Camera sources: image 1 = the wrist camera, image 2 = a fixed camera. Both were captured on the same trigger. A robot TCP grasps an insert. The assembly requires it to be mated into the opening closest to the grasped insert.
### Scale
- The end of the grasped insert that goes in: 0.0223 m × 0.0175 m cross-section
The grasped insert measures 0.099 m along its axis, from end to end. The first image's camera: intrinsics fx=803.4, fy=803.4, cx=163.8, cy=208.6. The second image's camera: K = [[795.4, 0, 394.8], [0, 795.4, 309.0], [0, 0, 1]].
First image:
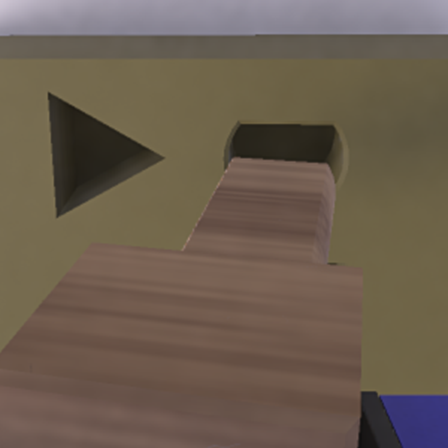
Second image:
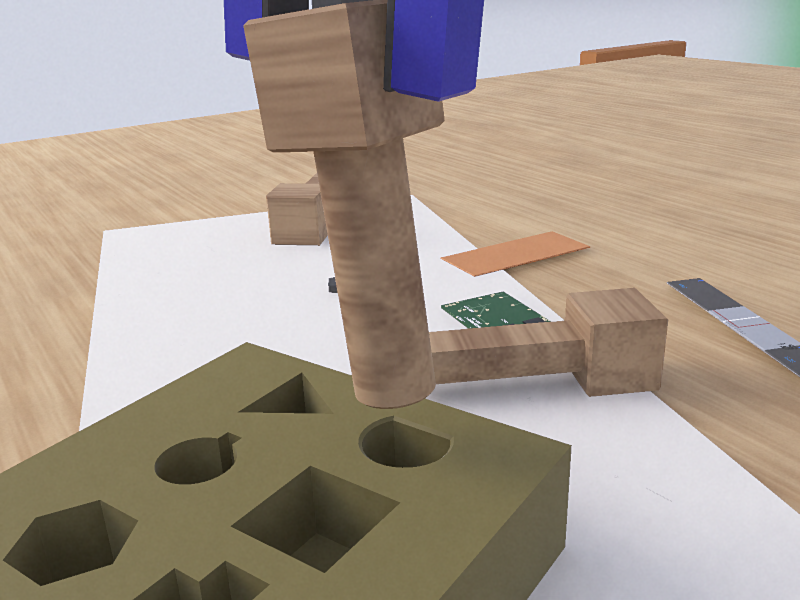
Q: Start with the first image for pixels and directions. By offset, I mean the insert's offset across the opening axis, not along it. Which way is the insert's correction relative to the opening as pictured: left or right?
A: Right

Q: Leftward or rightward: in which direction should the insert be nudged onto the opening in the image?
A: Rightward

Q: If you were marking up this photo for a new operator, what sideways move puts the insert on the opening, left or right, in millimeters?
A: Right, 2 mm

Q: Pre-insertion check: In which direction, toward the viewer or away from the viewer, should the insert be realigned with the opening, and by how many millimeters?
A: Toward the viewer, 1 mm

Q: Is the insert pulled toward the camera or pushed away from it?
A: pushed

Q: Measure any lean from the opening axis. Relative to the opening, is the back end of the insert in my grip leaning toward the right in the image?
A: No

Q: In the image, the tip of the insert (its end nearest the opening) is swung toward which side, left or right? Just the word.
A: right

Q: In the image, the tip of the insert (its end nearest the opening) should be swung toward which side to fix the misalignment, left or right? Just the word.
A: left
